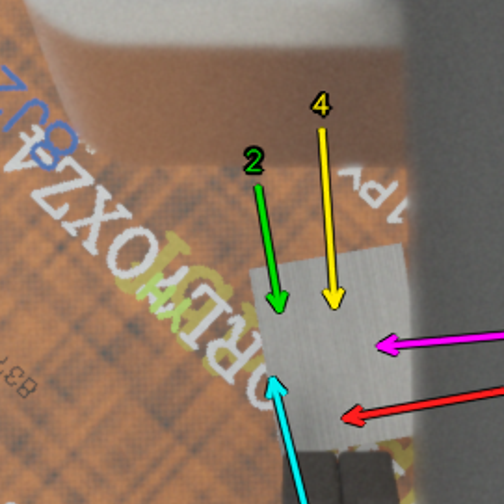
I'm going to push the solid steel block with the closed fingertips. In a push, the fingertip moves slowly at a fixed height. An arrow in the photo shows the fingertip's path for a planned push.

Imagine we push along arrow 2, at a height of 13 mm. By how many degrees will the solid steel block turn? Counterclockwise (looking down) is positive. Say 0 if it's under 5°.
21
